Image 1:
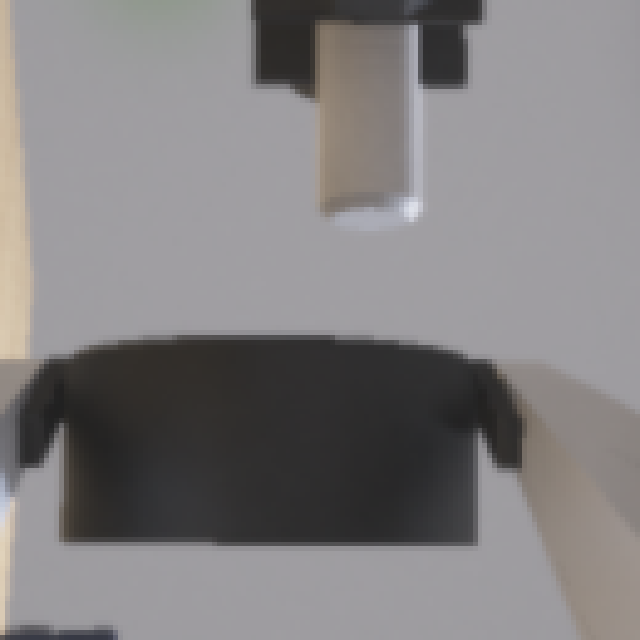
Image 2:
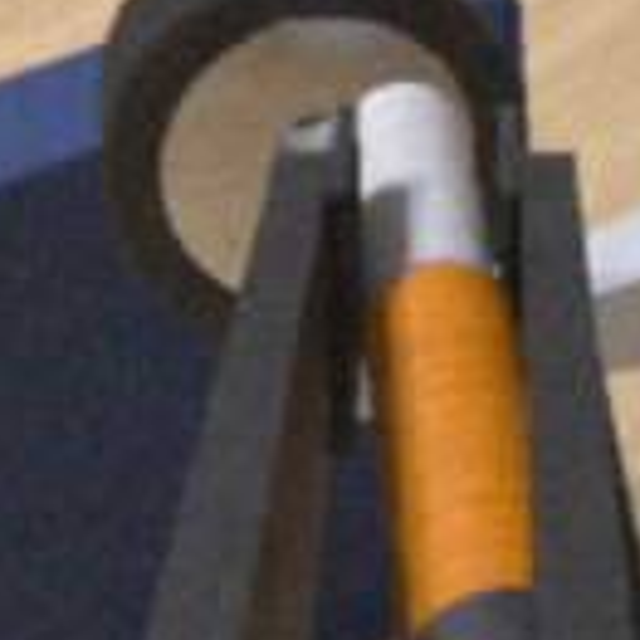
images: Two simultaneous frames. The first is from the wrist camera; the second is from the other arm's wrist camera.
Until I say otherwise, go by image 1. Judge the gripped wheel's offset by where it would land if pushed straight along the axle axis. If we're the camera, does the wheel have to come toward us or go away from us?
toward us
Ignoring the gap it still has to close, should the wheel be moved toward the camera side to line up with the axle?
Yes
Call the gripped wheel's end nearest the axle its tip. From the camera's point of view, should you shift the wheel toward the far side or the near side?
The near side
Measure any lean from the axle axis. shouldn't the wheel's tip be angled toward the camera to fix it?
no
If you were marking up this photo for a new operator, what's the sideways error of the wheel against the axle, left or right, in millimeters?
Left, 9 mm
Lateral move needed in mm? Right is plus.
9 mm
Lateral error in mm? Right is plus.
-9 mm
